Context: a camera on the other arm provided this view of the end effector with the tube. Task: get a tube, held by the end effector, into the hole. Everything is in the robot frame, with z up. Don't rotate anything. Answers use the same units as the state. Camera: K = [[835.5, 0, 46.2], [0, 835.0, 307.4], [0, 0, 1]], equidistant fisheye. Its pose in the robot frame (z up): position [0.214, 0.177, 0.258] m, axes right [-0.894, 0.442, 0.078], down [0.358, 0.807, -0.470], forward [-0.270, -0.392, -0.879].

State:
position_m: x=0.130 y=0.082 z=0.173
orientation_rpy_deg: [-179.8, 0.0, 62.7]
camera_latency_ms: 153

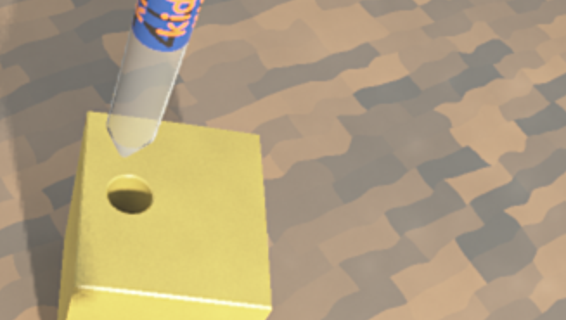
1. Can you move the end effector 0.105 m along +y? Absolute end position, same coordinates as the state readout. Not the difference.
x=0.130 y=0.187 z=0.173
